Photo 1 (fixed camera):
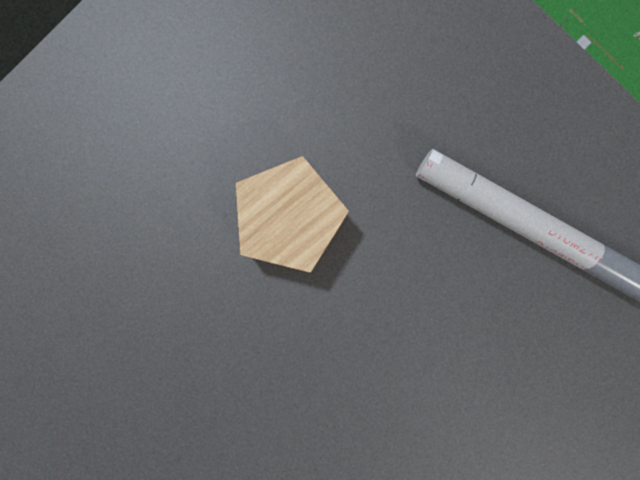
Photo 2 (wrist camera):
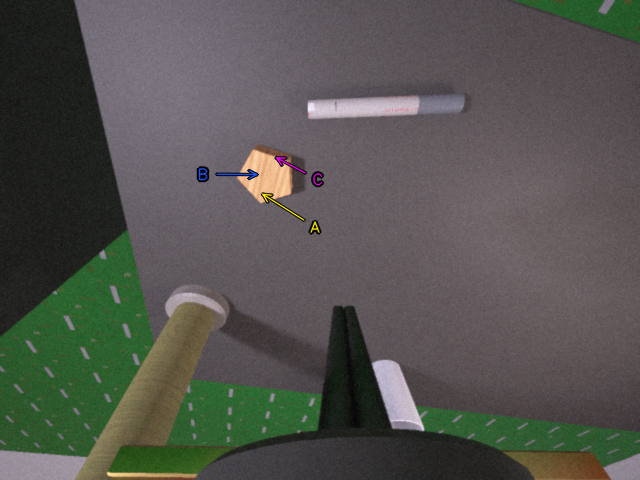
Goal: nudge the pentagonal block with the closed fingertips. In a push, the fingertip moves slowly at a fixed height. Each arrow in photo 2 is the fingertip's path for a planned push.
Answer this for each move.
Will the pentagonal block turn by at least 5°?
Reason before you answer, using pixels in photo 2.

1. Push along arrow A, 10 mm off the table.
Center of mass: (267, 174)
Path: (304, 220) to (262, 194)
Looking along the push, its line passes 23 mm left of the center of mass.
Pushing on the left turns it clockwise.
Answer: Yes
